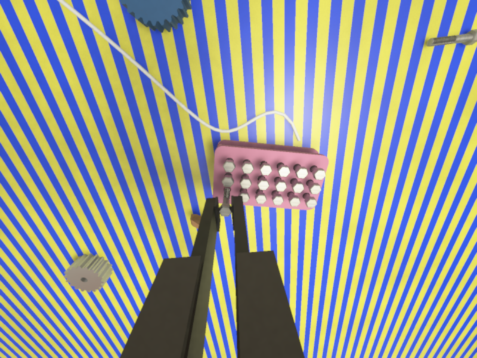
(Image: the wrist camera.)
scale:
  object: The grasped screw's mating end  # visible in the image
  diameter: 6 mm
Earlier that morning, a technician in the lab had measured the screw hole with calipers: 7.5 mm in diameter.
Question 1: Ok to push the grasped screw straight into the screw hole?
Yes. It's lined up and straight, so slide it straight in.
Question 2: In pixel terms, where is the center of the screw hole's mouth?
(227, 189)
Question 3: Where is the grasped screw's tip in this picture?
(227, 190)
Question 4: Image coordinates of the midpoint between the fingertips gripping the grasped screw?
(225, 208)
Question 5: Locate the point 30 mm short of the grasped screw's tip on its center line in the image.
(225, 207)
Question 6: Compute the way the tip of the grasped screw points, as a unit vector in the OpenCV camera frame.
[-0.01, -0.40, 0.92]
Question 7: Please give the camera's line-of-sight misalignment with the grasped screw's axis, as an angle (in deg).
27 degrees
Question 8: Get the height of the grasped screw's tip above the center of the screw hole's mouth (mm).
1.4 mm
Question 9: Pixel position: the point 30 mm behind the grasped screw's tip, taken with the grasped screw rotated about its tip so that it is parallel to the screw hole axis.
(225, 207)
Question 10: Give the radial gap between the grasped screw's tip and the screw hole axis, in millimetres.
0.2 mm
